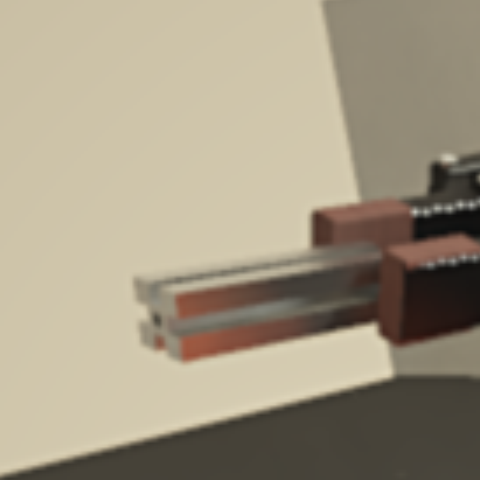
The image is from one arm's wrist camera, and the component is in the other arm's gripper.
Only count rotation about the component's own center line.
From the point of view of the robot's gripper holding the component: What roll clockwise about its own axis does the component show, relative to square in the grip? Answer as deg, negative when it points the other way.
8
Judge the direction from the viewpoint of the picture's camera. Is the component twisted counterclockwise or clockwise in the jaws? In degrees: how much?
counterclockwise, 8 degrees
